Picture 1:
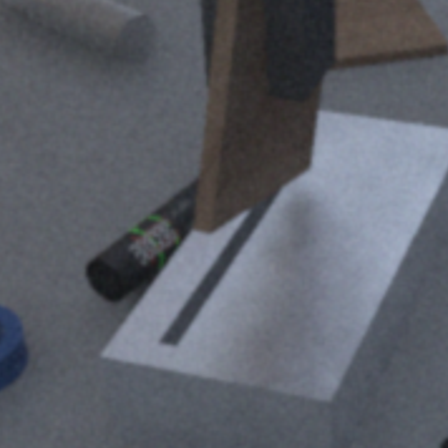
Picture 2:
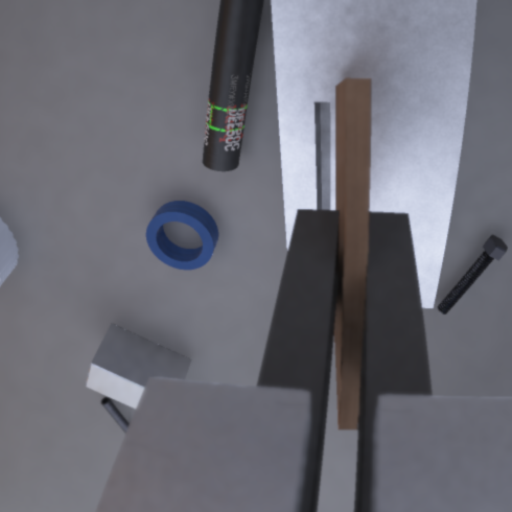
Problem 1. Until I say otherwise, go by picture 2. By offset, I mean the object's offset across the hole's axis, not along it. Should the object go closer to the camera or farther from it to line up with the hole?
Farther

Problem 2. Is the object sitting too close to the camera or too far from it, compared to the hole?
Too close

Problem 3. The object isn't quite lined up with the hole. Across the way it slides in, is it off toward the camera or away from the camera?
toward

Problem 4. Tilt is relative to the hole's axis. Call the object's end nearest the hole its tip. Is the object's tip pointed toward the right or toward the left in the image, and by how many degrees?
Toward the left, 3°

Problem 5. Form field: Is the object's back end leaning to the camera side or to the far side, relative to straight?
The back end leans 18° to the camera side.

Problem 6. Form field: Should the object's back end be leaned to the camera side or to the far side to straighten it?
The back end should be leaned 18° to the far side.

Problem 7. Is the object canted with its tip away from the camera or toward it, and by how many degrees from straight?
Tip away from the camera, 18°

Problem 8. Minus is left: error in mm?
5.1 mm
